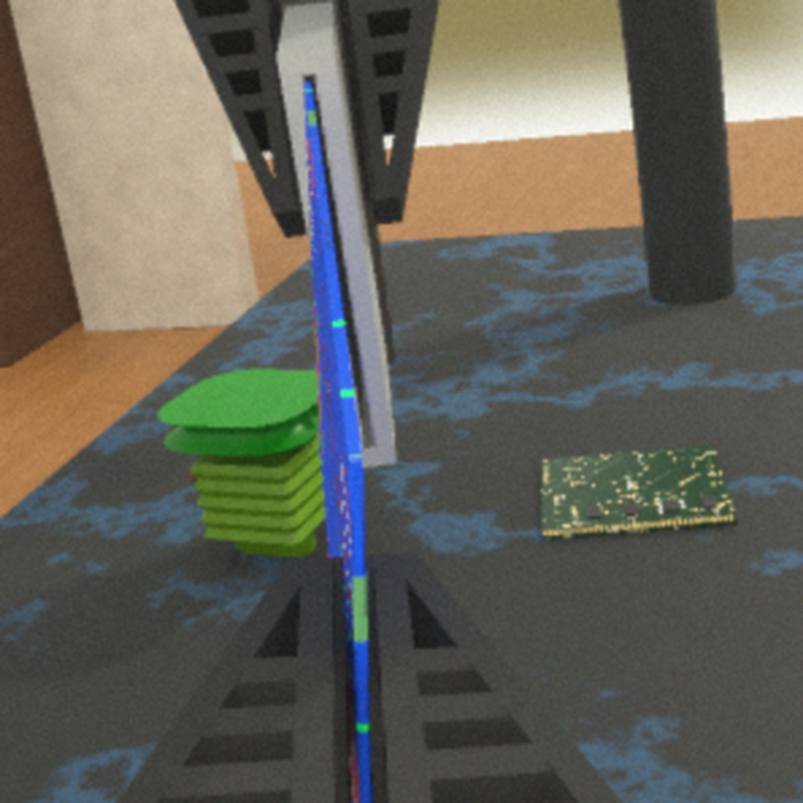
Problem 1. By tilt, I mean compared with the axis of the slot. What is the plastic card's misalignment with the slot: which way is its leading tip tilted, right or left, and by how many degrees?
Left, 3 degrees

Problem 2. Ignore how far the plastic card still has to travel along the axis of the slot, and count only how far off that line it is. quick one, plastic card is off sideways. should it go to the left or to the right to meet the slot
to the right

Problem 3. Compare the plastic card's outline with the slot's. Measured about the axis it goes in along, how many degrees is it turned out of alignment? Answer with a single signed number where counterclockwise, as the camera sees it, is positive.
-7 degrees

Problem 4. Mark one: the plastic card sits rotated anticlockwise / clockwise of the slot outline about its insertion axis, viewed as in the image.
clockwise

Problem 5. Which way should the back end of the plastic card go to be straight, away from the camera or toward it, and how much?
Toward the camera, 3 degrees.

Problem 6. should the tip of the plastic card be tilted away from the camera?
yes
